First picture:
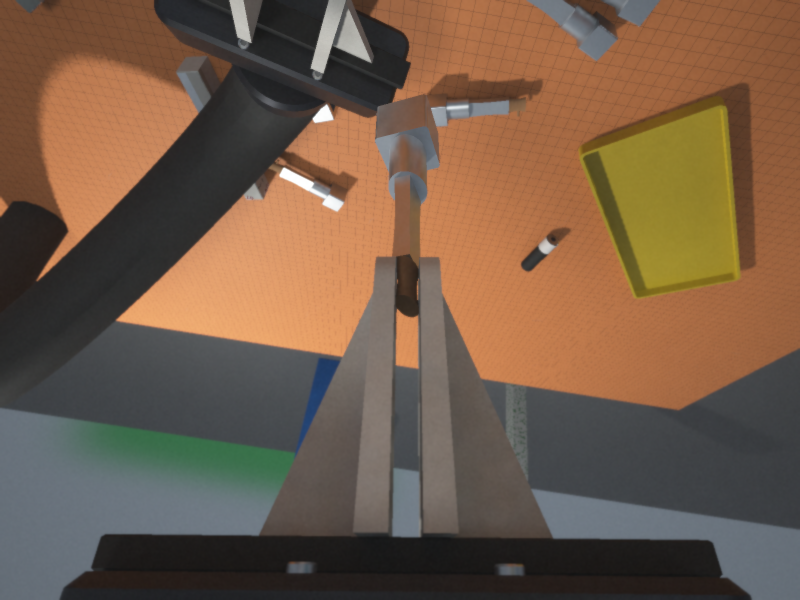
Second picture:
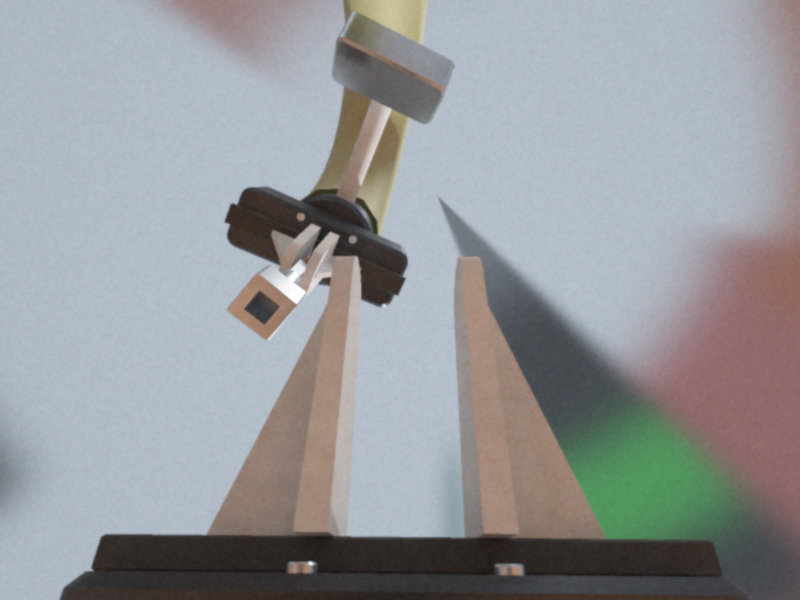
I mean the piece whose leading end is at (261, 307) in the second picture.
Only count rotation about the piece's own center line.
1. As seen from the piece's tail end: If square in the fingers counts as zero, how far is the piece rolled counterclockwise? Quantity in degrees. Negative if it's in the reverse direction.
17

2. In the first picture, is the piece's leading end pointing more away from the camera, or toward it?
away

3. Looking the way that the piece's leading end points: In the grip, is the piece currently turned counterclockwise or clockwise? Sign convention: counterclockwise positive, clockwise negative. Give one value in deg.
17

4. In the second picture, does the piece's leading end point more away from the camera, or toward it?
toward
